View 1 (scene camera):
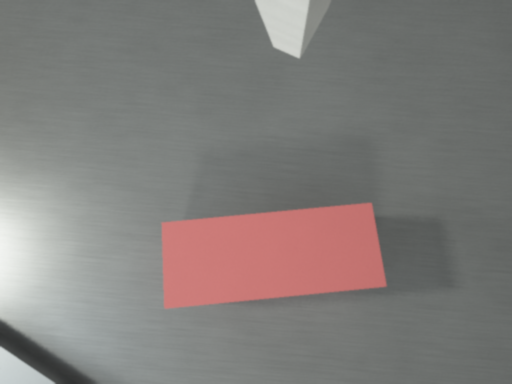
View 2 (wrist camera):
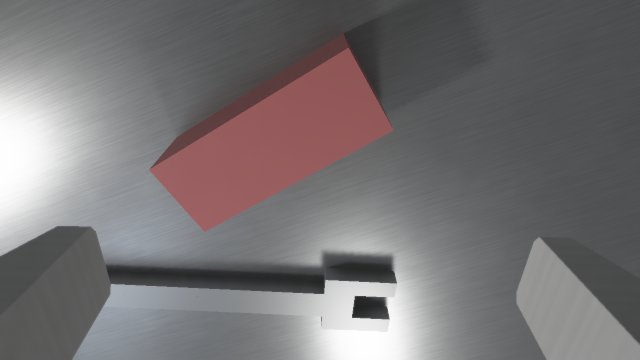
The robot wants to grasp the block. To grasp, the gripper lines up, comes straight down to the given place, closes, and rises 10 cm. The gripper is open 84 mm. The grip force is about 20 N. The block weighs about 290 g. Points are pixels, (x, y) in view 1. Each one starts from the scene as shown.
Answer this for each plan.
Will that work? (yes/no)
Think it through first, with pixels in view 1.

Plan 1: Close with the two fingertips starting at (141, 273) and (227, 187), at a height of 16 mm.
Way in: clear.
The fingers overlap it by 34 mm from their tips.
They meet a corner or a slope.
That's too steep for friction to hold.
Answer: no

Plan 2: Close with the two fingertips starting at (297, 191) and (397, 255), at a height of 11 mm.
Way in: clear.
The fingers overlap it by 39 mm from their tips.
They meet a corner or a slope.
That's too steep for friction to hold.
Answer: no

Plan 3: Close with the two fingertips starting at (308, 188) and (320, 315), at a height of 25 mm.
Way in: clear.
The fingers overlap it by 25 mm from their tips.
Width at the pads: 50 mm
Once gripped, the pads press on it head-on.
Weight: about 290 g
Center of mass: (270, 255), 30 mm horizontally from the middle of where it's gripped
The pads can hold that.
Answer: yes

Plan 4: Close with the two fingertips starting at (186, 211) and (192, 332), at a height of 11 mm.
Way in: clear.
The fingers overlap it by 39 mm from their tips.
Width at the pads: 50 mm
Once gripped, the pads press on it head-on.
Weight: about 290 g
Center of mass: (270, 255), 61 mm horizontally from the middle of where it's gripped
The pads can hold that.
Answer: yes

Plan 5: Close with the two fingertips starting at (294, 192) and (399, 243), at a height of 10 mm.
Way in: clear.
The fingers overlap it by 40 mm from their tips.
They meet a corner or a slope.
That's too steep for friction to hold.
Answer: no

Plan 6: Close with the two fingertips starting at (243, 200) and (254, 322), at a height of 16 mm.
Way in: clear.
The fingers overlap it by 34 mm from their tips.
Width at the pads: 49 mm
Once gripped, the pads press on it head-on.
Weight: about 290 g
Center of mass: (270, 255), 14 mm horizontally from the middle of where it's gripped
The pads can hold that.
Answer: yes

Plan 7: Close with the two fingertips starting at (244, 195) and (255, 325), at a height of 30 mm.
Way in: clear.
The fingers overlap it by 20 mm from their tips.
Width at the pads: 49 mm
Once gripped, the pads press on it head-on.
Weight: about 290 g
Center of mass: (270, 255), 14 mm horizontally from the middle of where it's gripped
The pads can hold that.
Answer: yes

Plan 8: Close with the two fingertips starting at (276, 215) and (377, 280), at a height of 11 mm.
Way in: a finger hits the block at (272, 212).
Answer: no
